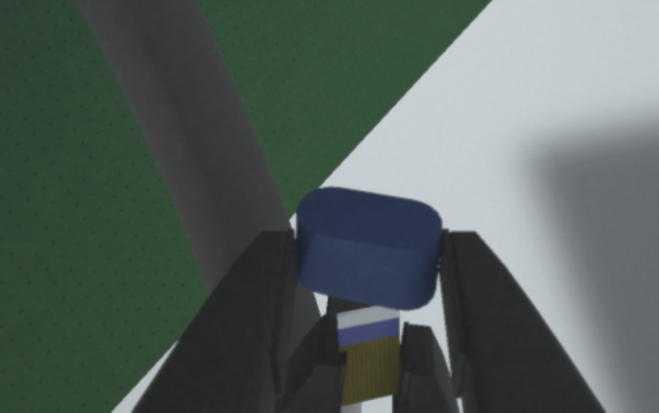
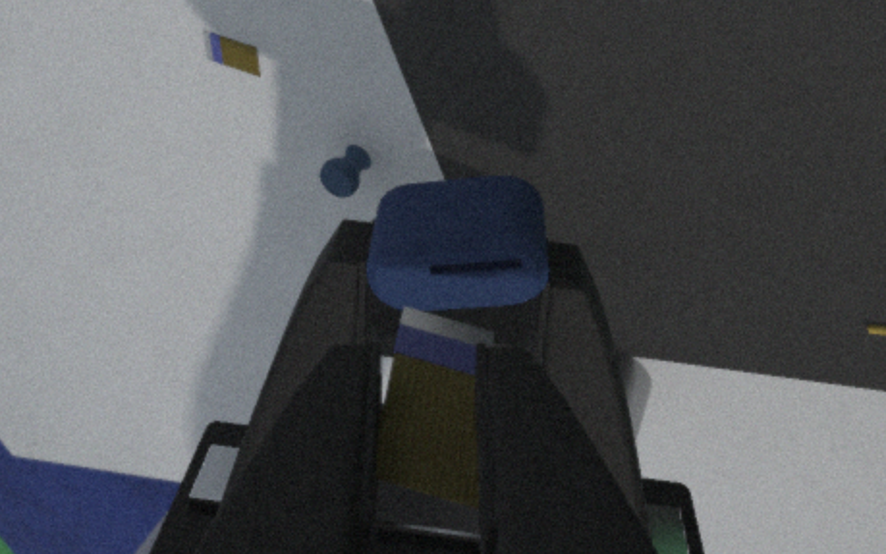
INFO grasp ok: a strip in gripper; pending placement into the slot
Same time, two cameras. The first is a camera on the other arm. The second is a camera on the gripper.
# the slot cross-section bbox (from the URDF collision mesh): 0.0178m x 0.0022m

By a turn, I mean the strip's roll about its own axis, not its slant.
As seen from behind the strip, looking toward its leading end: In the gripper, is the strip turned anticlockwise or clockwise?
clockwise

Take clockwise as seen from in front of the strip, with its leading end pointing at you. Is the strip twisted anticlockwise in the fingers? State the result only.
yes

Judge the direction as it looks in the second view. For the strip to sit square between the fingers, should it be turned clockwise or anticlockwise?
anticlockwise
